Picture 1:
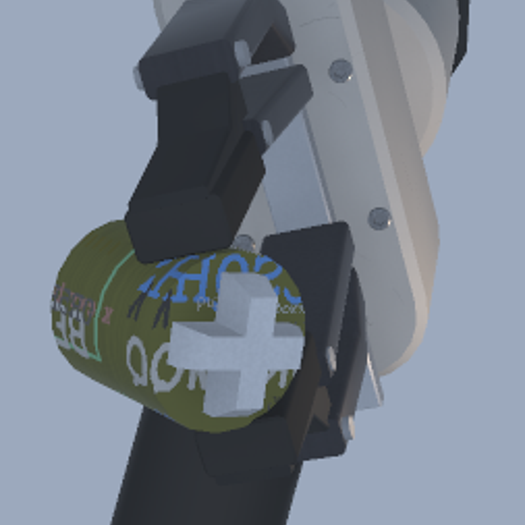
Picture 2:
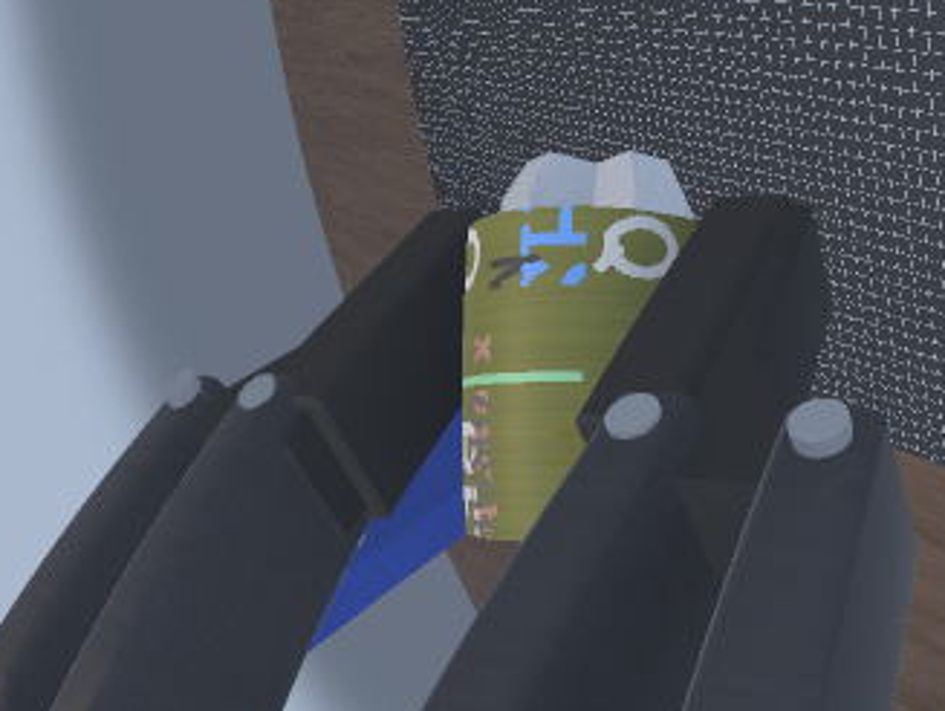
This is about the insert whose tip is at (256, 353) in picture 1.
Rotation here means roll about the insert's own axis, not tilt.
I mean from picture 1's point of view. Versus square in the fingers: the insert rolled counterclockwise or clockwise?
clockwise
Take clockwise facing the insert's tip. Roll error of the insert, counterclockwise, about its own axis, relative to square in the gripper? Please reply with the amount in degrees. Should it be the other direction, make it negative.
-26
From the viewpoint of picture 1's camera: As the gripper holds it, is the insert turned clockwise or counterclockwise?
clockwise
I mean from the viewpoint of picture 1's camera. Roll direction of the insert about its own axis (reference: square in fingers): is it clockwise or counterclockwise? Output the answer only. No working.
clockwise
